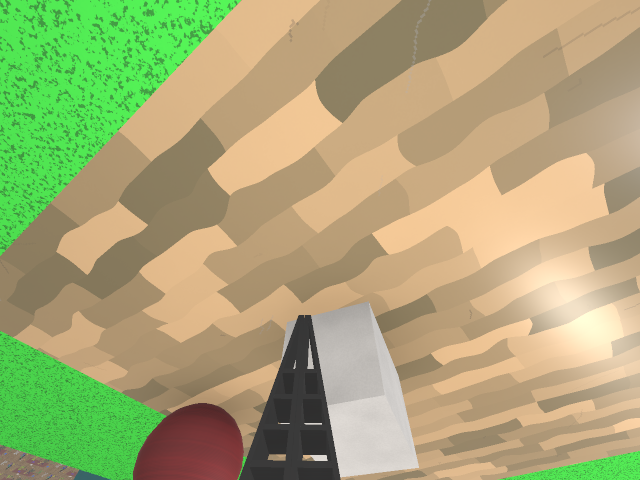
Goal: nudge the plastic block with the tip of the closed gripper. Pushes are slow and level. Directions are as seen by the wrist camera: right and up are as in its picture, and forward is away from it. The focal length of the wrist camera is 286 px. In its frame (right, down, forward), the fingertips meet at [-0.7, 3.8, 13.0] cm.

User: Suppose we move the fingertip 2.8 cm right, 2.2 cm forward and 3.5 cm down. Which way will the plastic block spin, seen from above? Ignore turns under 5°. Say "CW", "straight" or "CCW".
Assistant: CW

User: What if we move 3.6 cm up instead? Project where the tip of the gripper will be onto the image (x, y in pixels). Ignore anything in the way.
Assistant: [305, 245]
